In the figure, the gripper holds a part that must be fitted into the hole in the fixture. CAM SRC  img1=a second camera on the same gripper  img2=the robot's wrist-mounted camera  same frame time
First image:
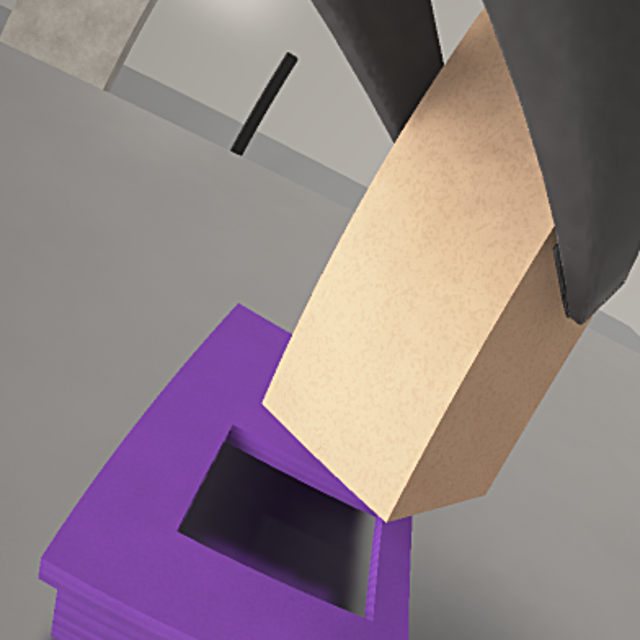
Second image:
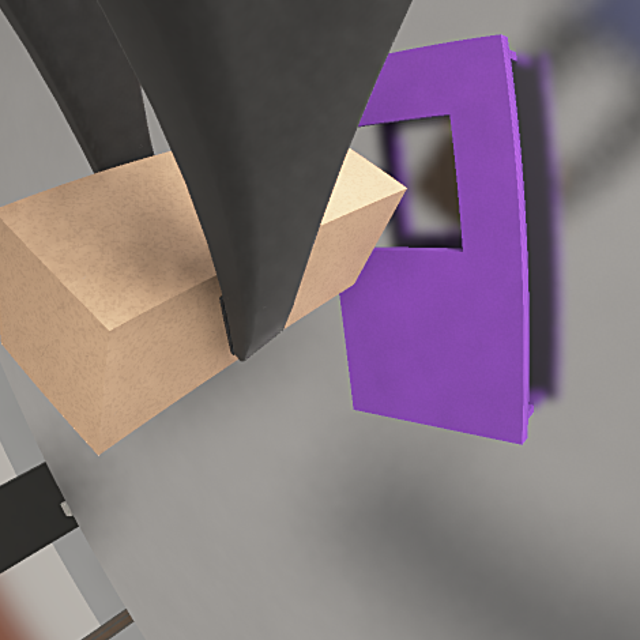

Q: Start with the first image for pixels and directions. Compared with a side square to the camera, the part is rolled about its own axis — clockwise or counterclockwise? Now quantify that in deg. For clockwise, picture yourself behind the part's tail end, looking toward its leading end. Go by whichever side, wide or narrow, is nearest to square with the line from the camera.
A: Clockwise, 30°
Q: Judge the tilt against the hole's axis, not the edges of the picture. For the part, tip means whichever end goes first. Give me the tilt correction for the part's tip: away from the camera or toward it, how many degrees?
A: Away from the camera, 6°
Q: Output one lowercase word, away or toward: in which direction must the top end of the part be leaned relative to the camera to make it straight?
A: toward
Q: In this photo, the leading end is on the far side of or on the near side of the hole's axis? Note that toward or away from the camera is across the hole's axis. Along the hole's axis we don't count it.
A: Far side
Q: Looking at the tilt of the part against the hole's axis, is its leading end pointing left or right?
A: Right
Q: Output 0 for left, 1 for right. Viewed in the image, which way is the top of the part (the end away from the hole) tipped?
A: 0
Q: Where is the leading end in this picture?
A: (377, 452)
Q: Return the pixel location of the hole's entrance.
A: (293, 515)
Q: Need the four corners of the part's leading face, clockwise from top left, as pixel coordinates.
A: (262, 403), (373, 402), (485, 495), (386, 522)
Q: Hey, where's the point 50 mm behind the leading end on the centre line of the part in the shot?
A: (491, 247)
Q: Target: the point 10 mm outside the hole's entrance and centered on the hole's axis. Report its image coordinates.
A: (309, 483)
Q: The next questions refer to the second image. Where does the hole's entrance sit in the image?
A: (397, 186)
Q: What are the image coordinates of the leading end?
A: (330, 202)
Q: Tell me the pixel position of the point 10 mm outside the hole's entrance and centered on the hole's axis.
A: (380, 188)
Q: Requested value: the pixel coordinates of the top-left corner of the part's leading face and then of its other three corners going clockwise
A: (306, 119), (406, 188), (353, 284), (267, 216)
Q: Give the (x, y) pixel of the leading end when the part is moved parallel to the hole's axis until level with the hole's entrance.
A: (372, 194)
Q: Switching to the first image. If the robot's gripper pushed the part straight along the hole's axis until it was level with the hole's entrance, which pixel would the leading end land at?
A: (334, 528)
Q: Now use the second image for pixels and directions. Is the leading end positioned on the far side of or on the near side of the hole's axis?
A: Far side
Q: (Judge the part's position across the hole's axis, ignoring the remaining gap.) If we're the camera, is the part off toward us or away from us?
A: away from us
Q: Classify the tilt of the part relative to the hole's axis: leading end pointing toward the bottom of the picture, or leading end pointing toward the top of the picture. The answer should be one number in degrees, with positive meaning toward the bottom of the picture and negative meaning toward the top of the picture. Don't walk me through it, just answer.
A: -6
